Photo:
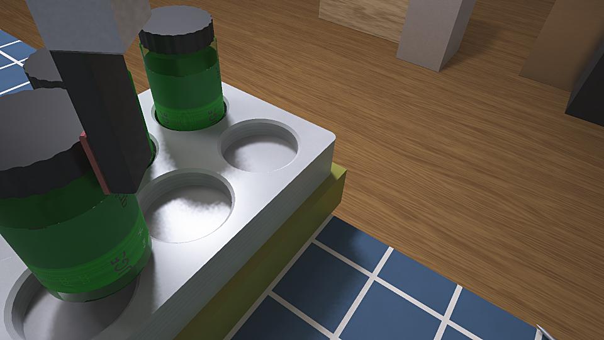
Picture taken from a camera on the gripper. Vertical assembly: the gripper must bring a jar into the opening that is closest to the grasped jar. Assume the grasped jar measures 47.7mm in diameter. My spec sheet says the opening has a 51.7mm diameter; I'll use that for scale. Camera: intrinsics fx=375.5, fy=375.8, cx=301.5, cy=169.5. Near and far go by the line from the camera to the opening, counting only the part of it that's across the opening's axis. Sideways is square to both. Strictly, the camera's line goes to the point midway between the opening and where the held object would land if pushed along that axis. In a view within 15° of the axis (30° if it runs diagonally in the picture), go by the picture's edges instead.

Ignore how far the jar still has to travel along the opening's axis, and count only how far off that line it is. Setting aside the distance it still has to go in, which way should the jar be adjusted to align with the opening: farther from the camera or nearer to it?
Nearer
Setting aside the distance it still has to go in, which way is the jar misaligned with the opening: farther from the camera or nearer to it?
Farther
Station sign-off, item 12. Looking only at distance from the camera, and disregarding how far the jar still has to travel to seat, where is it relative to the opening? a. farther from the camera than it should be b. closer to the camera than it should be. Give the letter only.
a
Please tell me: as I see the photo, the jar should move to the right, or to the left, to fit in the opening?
To the left
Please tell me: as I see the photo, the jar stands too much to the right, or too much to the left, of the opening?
Too much to the right
